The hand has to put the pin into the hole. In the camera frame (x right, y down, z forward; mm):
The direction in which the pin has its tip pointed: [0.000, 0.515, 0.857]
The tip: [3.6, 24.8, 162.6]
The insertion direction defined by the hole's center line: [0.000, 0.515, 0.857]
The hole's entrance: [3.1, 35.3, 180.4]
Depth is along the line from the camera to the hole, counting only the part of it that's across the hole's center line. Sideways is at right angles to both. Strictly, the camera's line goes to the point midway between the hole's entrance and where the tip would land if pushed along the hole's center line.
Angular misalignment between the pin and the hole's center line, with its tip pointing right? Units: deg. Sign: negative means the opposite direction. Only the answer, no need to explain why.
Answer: 0.0
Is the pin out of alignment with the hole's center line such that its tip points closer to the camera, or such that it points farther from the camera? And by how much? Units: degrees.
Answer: 0.0°
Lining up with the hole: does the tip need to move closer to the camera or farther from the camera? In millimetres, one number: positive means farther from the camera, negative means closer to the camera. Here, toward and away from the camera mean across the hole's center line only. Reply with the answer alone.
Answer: 0.2
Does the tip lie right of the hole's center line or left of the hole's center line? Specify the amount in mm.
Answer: 0.5 mm right
